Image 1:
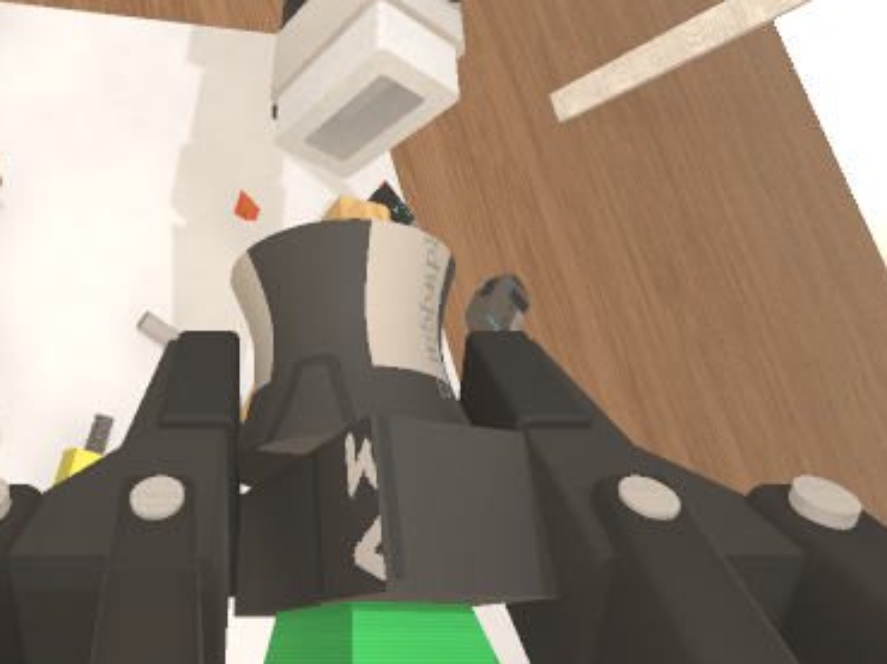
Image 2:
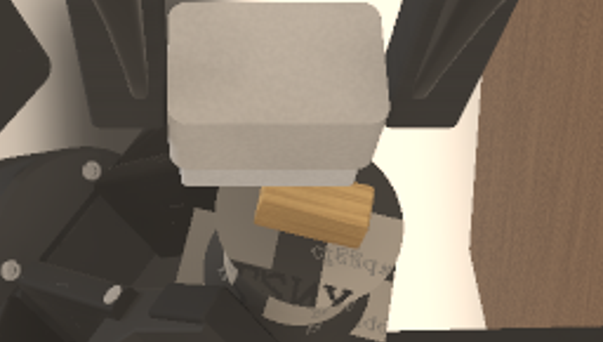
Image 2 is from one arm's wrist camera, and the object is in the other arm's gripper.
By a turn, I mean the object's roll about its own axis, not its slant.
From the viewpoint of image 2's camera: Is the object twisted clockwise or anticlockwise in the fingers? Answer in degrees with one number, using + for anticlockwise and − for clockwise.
20
